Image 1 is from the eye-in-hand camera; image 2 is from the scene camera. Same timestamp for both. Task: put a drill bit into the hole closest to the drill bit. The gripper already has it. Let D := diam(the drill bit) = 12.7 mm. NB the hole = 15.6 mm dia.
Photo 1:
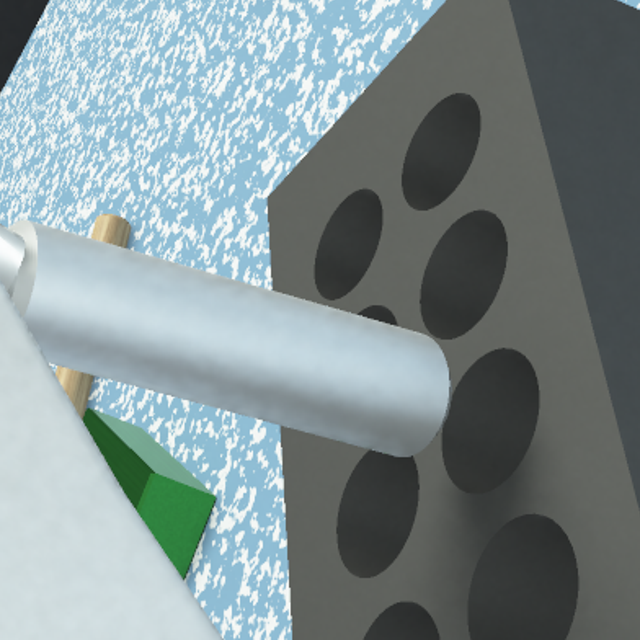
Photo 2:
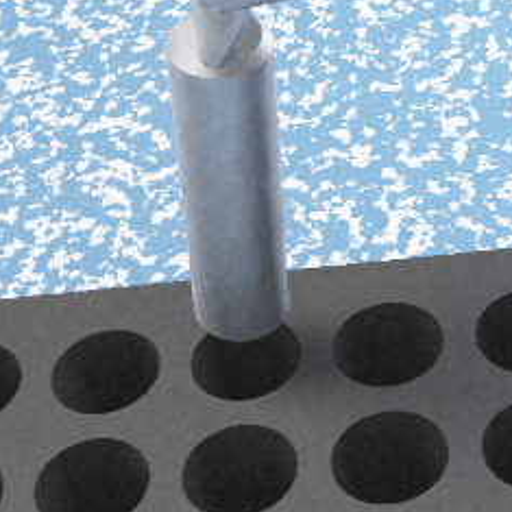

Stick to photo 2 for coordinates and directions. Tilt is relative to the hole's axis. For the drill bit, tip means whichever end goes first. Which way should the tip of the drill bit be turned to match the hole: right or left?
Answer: Right

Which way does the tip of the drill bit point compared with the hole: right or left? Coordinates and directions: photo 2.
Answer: Left

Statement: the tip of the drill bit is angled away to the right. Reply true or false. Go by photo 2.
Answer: false

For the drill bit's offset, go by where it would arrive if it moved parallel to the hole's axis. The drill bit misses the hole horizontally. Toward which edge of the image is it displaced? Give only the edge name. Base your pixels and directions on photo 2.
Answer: right

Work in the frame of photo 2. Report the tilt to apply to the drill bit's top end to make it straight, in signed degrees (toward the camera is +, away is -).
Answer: -2°

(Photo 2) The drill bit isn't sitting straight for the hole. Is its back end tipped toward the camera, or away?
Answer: Toward

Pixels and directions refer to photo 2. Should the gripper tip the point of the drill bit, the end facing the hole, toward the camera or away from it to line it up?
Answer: Toward the camera
